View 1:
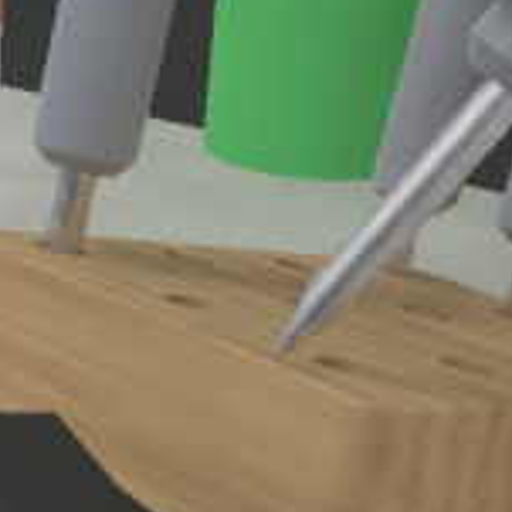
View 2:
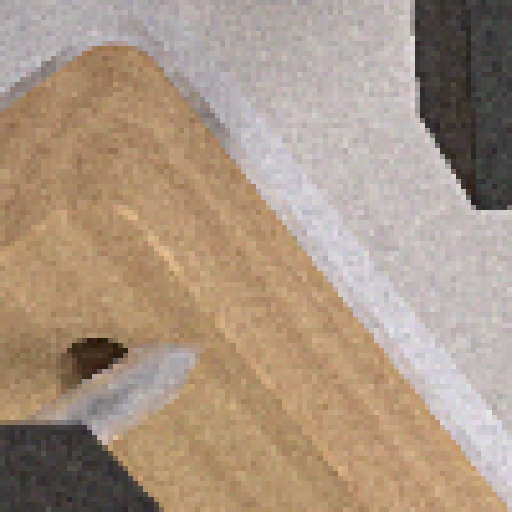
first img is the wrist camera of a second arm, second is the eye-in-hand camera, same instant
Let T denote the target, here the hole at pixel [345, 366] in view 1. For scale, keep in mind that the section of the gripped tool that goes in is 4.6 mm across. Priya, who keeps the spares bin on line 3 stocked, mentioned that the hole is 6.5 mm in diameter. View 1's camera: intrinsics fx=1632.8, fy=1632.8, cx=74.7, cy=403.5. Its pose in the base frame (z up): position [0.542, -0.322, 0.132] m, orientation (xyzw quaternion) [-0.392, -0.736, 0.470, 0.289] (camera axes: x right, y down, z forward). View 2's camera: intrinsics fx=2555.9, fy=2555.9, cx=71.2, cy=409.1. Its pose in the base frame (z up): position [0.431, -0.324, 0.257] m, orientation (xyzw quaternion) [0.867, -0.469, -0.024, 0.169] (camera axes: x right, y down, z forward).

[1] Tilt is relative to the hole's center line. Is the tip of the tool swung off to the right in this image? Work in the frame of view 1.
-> No.
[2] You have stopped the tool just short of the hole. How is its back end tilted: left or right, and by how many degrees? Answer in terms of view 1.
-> Right, 26°
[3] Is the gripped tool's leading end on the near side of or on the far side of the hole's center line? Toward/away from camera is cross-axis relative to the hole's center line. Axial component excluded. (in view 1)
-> Near side
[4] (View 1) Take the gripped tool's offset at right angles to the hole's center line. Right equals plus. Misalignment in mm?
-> -6.7 mm
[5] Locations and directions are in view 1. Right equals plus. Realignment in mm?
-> 6.7 mm
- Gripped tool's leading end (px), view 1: (278, 354)
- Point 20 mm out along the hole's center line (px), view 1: (398, 172)
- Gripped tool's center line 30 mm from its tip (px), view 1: (486, 116)
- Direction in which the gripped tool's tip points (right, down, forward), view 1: [-0.62, 0.74, 0.26]
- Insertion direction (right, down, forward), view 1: [-0.22, 0.94, 0.25]
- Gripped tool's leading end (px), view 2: (198, 346)
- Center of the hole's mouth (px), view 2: (97, 375)
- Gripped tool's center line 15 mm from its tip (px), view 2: (106, 406)
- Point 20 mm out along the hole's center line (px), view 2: (84, 499)
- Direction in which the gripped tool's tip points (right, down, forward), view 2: [0.48, -0.30, 0.83]
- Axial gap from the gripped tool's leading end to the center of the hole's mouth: 0.3 mm
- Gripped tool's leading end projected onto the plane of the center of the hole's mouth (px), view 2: (198, 345)
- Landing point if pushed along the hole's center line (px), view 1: (277, 357)
